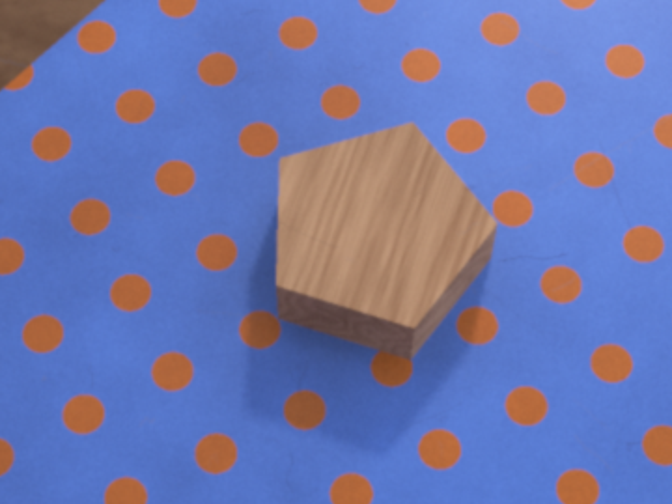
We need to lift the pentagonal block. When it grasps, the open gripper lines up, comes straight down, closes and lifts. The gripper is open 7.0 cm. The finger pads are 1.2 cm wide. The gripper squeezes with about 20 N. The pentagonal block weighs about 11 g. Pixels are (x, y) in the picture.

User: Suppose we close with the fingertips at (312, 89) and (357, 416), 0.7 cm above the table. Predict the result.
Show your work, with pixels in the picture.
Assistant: Way in: clear.
The fingers overlap it by 0.8 cm from their tips.
Width at the pads: 3.8 cm
Once gripped, the pads press on it about 20° from head-on.
Weight: about 11 g
Center of mass: (375, 240), 0.8 cm horizontally from the middle of where it's gripped
The pads can hold that.
Answer: It's held firmly, and lifts cleanly.
